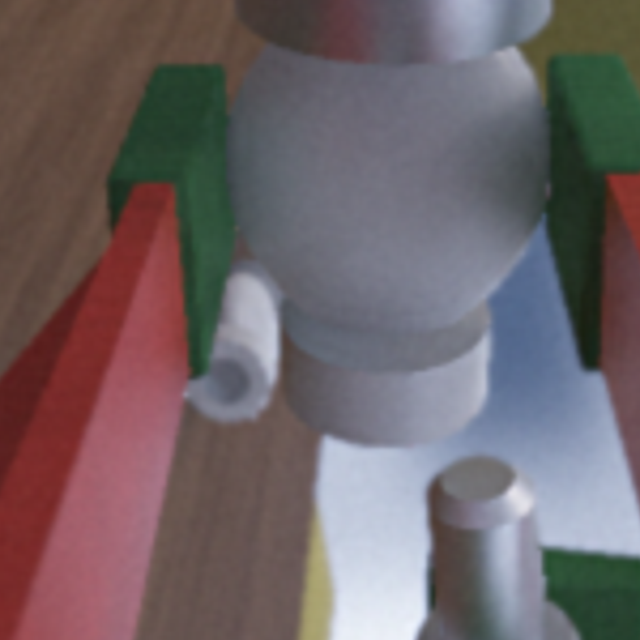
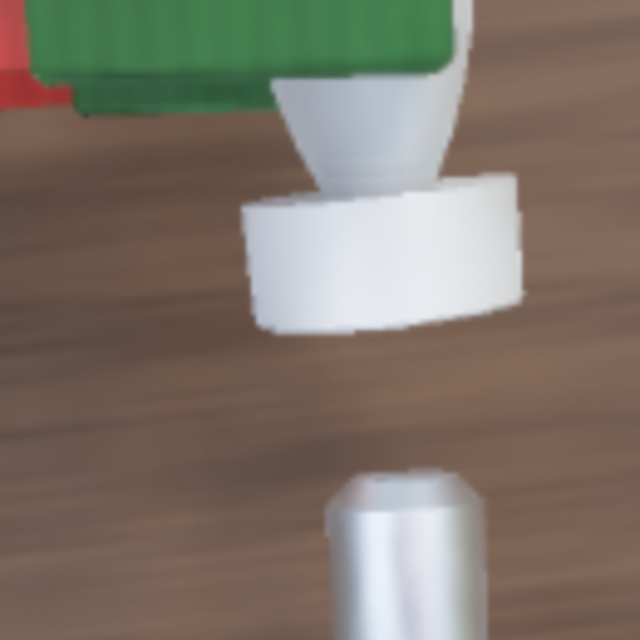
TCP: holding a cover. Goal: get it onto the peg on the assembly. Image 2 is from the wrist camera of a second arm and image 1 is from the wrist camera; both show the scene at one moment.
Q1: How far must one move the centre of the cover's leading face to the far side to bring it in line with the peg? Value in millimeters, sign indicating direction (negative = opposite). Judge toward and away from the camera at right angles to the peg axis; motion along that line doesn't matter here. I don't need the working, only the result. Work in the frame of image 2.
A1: -9.0
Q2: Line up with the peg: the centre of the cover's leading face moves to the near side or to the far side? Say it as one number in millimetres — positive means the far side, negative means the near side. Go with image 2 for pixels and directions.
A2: -9.0
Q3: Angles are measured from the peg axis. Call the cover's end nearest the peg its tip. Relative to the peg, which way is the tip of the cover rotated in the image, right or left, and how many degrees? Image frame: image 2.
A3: Right, 3 degrees
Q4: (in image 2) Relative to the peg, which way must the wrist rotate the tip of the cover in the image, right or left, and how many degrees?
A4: Left, 3 degrees
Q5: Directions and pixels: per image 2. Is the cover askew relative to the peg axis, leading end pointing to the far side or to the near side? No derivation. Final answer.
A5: Far side
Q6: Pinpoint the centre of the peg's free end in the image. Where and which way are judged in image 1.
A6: [477, 477]
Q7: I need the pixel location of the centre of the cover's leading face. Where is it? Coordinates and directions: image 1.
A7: [382, 384]
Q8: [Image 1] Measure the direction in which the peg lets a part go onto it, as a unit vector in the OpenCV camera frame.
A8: [0.13, 0.93, 0.35]
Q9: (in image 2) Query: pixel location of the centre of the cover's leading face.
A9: [389, 311]
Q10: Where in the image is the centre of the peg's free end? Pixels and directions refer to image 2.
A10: [404, 476]
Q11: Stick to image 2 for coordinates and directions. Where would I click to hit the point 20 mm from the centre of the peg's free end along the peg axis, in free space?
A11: [394, 206]
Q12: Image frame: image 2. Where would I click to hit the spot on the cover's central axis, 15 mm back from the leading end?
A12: [371, 115]
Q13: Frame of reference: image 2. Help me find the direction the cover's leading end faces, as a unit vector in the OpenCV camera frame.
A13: [0.10, 0.94, 0.34]
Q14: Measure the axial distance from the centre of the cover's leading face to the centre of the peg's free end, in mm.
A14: 12.5 mm
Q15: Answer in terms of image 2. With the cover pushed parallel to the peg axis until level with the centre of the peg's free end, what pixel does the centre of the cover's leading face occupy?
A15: [395, 466]
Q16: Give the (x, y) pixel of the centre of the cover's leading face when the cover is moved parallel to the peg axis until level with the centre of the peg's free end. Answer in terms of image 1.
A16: [395, 482]
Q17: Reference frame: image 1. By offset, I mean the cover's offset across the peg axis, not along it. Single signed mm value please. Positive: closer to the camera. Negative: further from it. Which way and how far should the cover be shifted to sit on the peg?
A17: 0.6
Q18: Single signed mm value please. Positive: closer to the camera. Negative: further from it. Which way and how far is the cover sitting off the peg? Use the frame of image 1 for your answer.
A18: -0.6
